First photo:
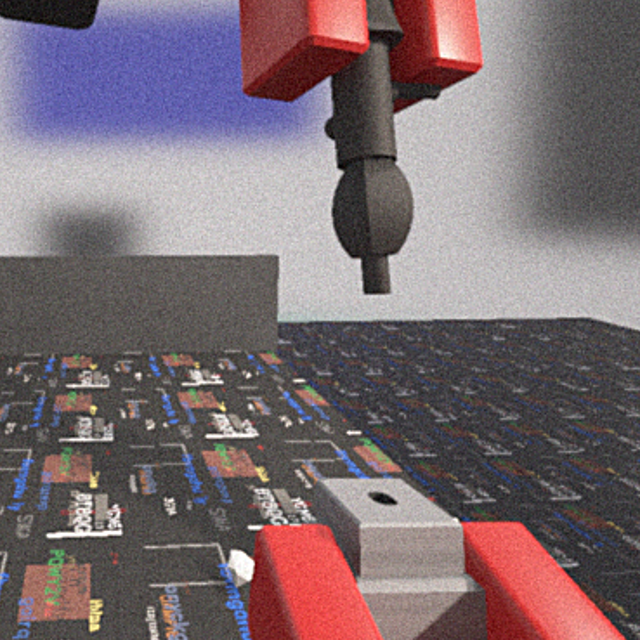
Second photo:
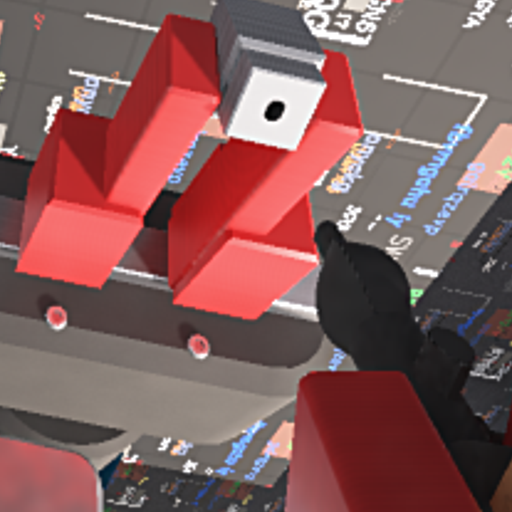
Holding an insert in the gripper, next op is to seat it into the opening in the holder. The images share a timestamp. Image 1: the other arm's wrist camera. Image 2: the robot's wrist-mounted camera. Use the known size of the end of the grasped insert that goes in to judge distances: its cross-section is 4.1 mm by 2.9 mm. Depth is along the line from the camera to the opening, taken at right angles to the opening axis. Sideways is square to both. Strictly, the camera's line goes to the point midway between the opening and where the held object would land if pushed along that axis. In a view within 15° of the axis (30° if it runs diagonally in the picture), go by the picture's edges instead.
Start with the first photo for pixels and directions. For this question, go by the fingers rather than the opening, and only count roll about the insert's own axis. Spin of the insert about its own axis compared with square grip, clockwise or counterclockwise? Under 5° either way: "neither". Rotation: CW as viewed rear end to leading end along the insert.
Clockwise

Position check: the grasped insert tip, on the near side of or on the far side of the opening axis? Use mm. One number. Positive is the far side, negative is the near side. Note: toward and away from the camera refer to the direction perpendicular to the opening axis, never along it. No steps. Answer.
0.0

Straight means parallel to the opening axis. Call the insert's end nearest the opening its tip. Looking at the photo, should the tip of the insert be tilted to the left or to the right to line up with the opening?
To the left.

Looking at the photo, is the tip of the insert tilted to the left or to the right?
To the right.

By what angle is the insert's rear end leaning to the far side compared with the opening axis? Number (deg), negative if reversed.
+6
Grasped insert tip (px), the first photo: x=377, y=294
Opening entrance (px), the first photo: x=382, y=498
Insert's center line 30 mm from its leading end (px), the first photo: x=360, y=86
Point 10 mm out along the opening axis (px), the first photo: x=380, y=421
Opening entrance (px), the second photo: x=274, y=110
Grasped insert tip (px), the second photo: x=325, y=233
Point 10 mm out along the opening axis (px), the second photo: x=290, y=150
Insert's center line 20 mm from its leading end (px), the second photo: x=392, y=354
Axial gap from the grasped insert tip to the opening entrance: 27.0 mm
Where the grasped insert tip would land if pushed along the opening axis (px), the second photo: x=274, y=110
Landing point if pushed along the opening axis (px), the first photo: x=381, y=498

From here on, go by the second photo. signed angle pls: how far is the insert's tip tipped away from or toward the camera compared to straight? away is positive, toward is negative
+5°
